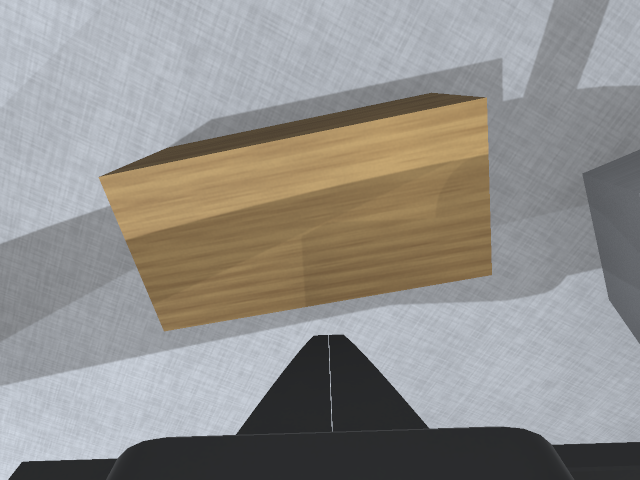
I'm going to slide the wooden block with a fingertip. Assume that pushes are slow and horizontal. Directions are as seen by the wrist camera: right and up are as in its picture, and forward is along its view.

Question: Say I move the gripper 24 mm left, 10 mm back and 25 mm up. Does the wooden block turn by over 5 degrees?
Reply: Yes.
